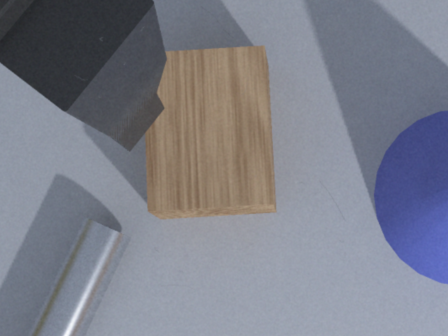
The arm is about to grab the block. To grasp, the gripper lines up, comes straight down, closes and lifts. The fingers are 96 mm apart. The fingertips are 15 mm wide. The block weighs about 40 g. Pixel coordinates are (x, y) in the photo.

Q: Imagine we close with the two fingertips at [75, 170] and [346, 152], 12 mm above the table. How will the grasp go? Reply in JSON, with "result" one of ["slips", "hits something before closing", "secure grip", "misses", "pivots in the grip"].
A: {"result": "secure grip"}
